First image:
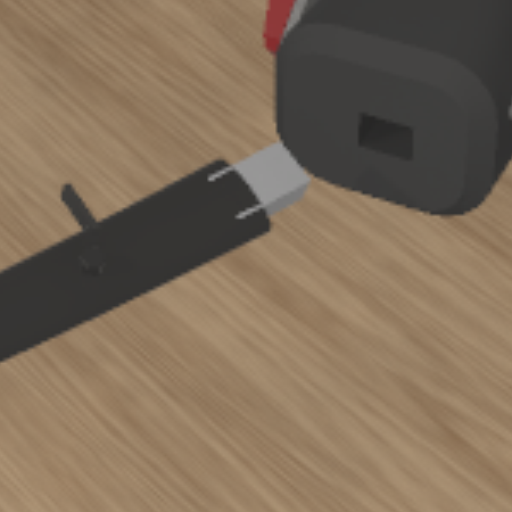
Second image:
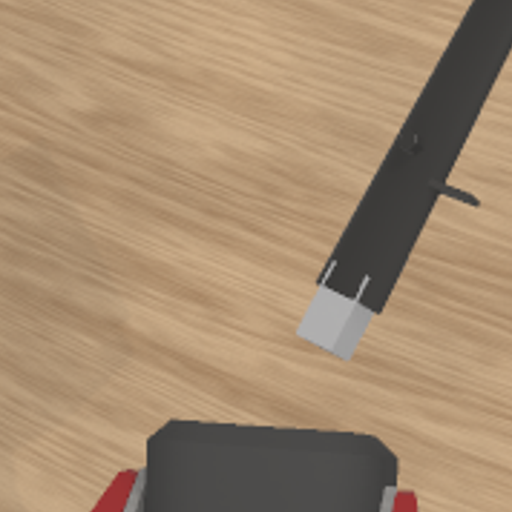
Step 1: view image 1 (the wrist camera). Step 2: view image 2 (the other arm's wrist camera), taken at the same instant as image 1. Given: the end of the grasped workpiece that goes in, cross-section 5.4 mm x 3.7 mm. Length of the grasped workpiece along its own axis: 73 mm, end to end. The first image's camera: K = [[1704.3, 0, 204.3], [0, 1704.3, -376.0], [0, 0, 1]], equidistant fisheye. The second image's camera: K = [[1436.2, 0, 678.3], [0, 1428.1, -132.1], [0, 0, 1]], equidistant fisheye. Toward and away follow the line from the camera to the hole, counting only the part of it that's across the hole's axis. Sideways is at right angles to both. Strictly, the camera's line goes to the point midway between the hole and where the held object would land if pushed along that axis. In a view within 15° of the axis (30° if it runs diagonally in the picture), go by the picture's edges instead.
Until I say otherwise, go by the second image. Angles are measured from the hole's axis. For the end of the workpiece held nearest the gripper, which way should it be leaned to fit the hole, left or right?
left

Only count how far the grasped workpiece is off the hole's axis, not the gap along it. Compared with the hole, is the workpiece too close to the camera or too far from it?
Too close

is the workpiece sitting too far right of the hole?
yes

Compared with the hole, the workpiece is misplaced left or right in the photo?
Right
